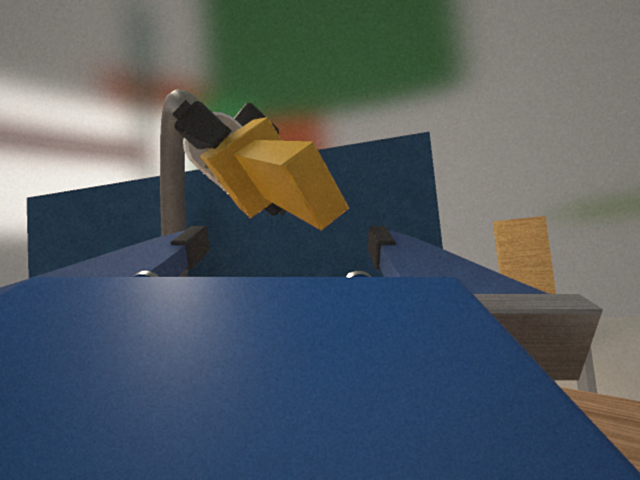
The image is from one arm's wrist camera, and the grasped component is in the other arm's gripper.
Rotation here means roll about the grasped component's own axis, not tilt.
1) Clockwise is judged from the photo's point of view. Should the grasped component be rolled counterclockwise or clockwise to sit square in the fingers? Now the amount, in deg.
12° counterclockwise
